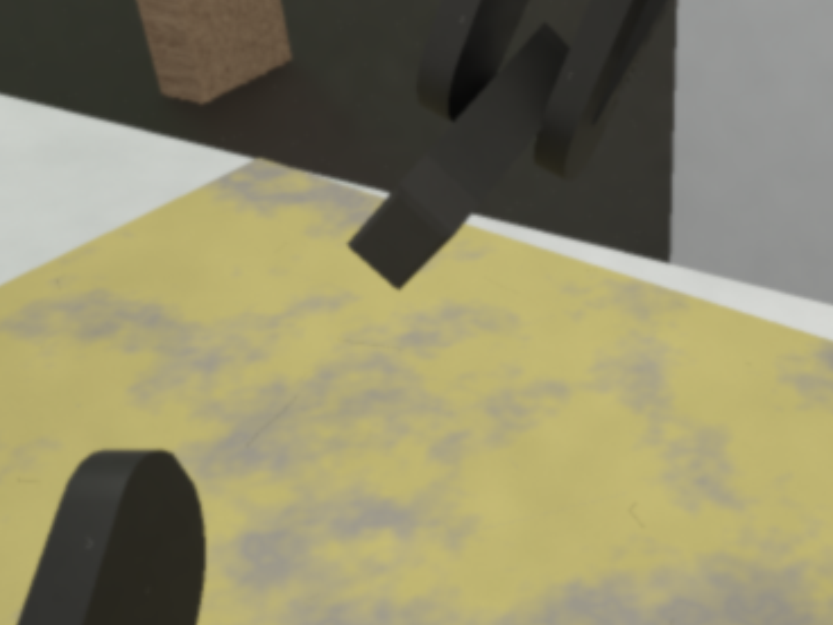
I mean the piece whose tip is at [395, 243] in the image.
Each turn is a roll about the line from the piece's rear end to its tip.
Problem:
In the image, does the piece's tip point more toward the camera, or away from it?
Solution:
toward

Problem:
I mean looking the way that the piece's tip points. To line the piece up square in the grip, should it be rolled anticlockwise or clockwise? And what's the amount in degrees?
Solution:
24° clockwise

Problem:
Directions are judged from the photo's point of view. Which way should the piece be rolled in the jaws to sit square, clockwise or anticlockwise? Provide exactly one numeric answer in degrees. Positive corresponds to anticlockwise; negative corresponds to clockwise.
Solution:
24
